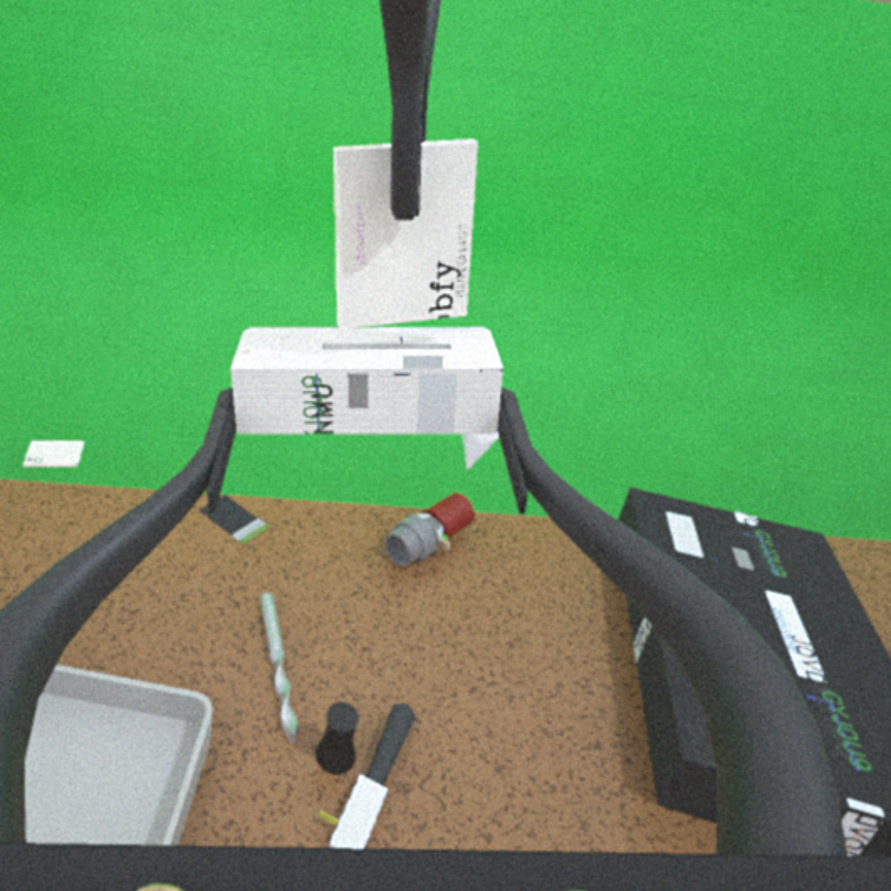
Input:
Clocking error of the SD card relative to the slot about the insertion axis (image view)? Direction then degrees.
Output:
CCW 14 deg
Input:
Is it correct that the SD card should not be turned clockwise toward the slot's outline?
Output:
No
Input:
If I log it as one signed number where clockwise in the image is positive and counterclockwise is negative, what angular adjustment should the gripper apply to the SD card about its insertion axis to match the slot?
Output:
14°
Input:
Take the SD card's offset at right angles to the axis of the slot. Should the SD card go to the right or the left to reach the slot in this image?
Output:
The left
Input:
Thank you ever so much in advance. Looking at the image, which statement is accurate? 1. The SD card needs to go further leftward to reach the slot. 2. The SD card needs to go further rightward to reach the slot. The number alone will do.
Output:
1
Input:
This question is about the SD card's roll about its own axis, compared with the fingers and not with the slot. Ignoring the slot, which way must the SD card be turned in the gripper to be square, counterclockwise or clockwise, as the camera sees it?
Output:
It must be turned clockwise in the gripper.
